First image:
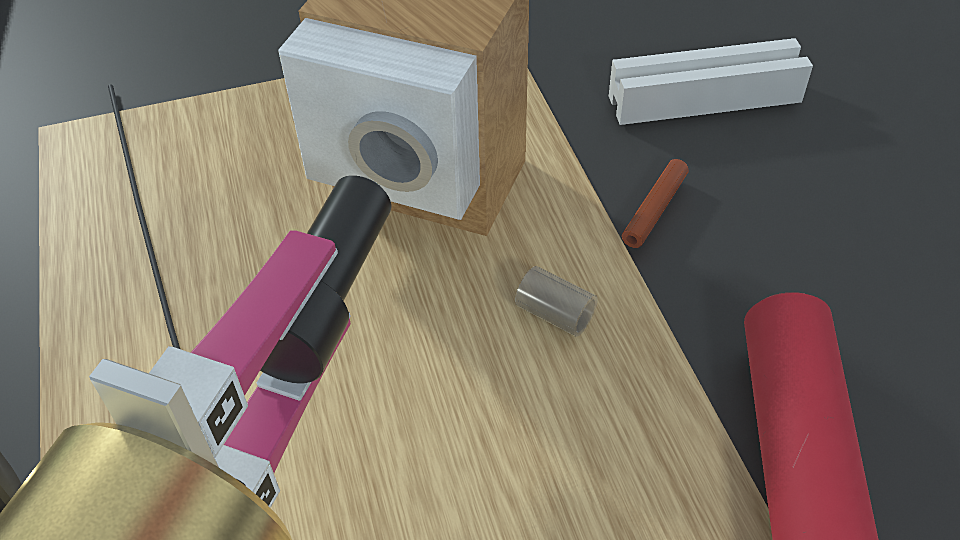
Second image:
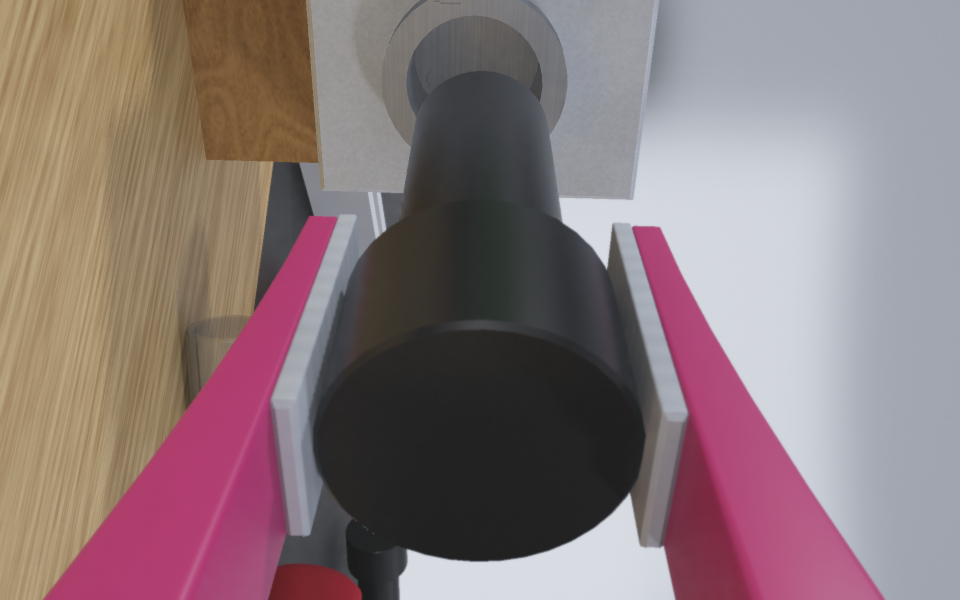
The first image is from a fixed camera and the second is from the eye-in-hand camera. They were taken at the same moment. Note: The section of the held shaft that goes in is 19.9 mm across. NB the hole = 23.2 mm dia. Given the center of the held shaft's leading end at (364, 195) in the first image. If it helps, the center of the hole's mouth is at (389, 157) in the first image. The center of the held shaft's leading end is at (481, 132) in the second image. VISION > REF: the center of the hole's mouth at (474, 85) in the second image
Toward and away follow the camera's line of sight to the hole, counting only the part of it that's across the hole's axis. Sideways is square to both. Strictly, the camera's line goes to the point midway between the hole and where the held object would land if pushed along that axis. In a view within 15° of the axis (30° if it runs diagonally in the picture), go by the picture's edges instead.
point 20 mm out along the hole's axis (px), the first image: (364, 196)
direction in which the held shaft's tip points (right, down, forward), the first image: [0.30, -0.72, 0.63]
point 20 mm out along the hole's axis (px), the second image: (471, 125)
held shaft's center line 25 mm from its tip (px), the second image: (480, 213)
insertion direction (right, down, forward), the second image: [0.03, -0.52, 0.86]
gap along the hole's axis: 21 mm
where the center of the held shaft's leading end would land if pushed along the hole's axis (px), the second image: (483, 89)
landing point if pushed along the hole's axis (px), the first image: (391, 154)
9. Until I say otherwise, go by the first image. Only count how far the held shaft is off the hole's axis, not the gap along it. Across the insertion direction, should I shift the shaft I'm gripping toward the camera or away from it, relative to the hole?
I should shift it away from the camera.
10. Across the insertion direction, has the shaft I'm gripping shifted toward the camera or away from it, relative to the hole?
It has shifted toward the camera.
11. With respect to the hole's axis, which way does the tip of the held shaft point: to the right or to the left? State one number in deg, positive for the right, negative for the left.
-3
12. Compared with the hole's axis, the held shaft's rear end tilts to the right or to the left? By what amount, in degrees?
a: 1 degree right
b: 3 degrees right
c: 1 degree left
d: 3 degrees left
b
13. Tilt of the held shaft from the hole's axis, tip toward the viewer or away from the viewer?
away
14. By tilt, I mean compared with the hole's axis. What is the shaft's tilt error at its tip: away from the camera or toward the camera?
The tip is off by 3° away from the camera.
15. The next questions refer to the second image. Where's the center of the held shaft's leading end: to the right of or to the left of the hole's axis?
right
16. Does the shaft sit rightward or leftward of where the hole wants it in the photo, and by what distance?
Rightward, 2 mm
